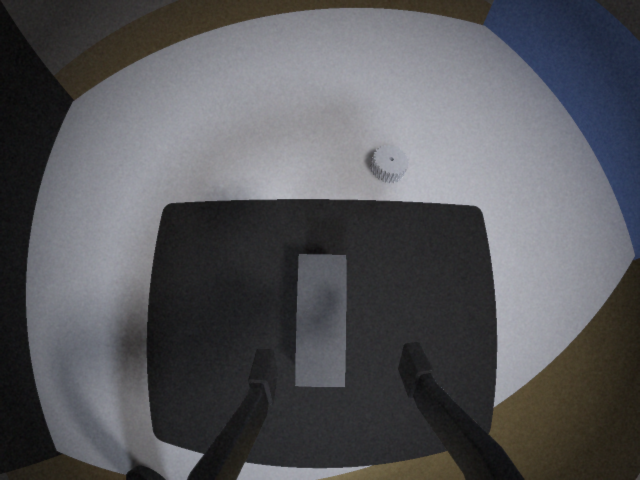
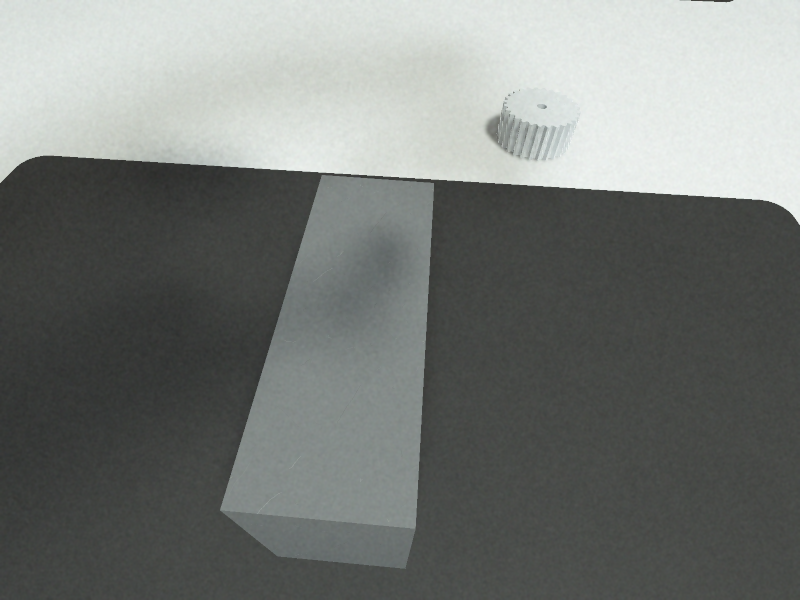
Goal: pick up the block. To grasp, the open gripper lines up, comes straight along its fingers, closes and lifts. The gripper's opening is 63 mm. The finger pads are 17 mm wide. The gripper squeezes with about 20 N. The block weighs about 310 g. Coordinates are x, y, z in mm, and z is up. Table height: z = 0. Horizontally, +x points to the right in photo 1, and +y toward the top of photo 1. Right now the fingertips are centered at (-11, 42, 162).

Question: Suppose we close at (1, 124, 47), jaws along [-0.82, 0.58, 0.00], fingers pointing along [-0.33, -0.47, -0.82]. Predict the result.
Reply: It slips out as the fingers close.
